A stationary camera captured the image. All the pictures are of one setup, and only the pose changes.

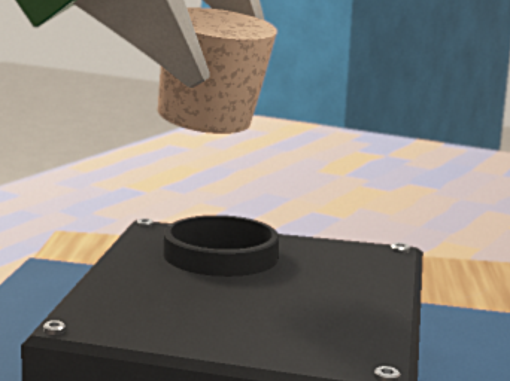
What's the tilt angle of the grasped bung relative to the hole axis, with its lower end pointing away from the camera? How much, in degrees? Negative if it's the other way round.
7.0

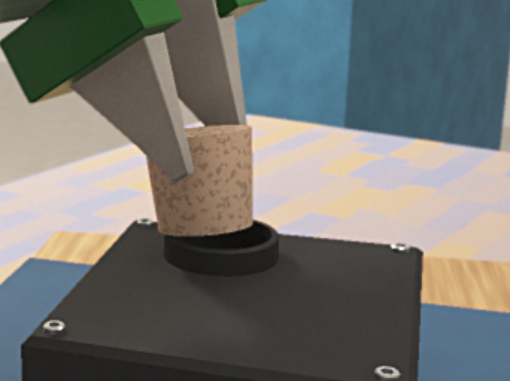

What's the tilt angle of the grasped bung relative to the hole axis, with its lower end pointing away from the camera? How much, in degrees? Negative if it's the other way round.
-8.4

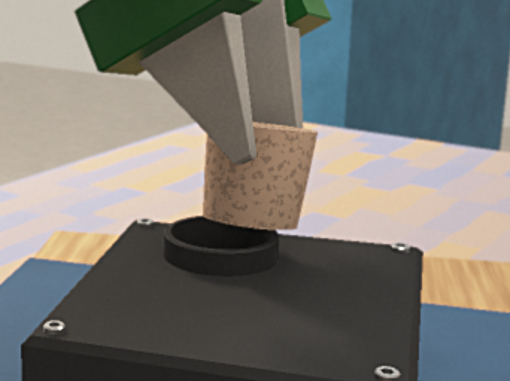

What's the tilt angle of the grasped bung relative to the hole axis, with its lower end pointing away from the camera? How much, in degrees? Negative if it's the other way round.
-10.3

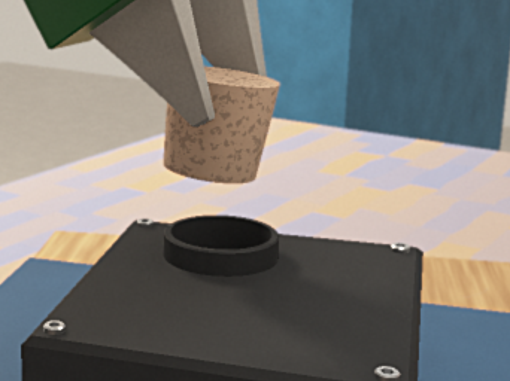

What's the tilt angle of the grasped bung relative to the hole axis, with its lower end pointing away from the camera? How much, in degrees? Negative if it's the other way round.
-1.9
